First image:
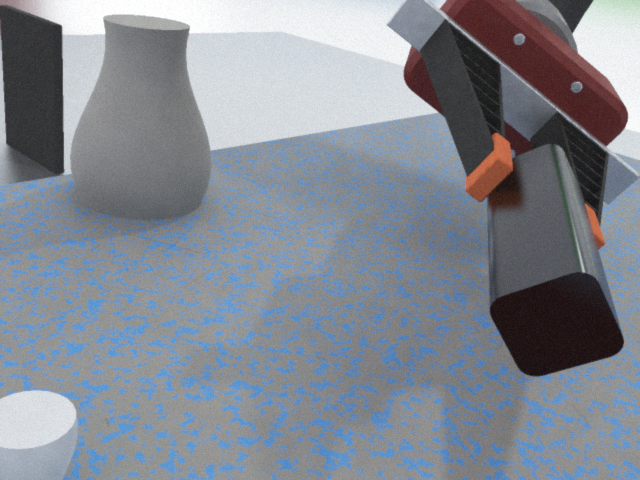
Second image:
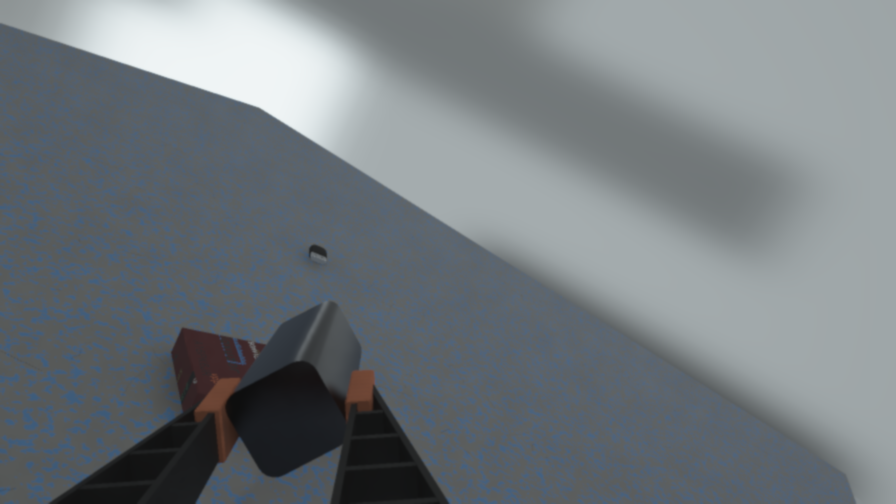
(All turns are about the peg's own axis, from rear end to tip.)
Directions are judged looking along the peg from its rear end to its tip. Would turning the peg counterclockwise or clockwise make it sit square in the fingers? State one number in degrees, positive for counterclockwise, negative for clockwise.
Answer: -25

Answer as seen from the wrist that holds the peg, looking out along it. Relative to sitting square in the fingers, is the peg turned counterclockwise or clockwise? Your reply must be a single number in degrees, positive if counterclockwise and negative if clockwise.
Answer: 25

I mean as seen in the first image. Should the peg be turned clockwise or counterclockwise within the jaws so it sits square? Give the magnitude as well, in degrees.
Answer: counterclockwise, 25°

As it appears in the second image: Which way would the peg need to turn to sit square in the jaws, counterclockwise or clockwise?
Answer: clockwise
